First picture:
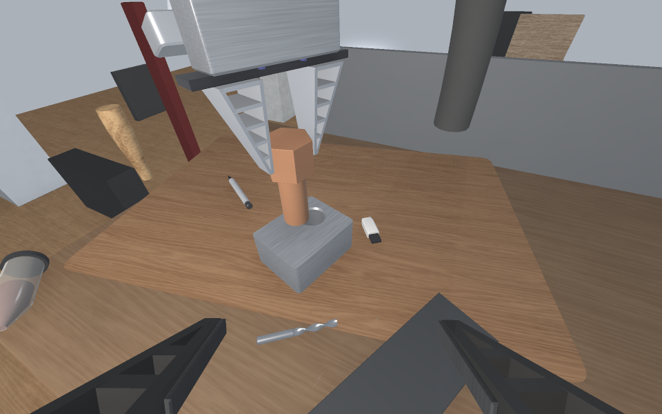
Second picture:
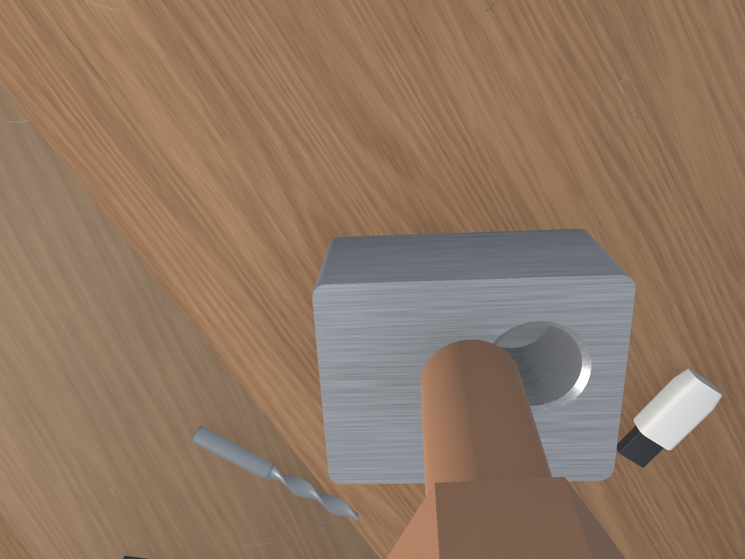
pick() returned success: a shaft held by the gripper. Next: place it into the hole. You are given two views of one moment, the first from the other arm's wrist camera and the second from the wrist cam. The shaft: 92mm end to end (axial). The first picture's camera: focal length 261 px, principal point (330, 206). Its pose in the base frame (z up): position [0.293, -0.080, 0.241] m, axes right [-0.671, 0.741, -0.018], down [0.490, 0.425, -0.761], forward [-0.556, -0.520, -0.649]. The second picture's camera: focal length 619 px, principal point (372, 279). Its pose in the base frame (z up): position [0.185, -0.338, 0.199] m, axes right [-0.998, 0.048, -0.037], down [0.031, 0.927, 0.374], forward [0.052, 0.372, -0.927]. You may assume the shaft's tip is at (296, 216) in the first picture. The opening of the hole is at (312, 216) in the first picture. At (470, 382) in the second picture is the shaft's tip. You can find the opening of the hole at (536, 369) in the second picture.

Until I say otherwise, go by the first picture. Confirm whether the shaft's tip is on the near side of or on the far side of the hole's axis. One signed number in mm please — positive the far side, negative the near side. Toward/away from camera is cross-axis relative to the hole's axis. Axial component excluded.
-10.5
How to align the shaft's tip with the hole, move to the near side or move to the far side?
far side
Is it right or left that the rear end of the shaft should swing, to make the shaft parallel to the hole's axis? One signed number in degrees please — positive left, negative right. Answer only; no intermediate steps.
0.5
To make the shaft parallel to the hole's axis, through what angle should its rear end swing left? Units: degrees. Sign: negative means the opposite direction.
0.5
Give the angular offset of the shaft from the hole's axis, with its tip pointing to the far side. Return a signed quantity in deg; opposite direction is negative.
1.7
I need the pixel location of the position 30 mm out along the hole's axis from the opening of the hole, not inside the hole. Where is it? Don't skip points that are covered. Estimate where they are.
(310, 195)
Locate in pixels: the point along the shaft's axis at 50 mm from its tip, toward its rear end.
(291, 178)
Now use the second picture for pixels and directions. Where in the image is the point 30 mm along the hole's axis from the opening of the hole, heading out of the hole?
(562, 432)
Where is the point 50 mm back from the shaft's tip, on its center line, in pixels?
(494, 523)
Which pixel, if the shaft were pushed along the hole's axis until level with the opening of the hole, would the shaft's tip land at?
(466, 362)
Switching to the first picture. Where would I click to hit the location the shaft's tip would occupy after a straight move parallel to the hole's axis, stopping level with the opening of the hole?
(297, 224)
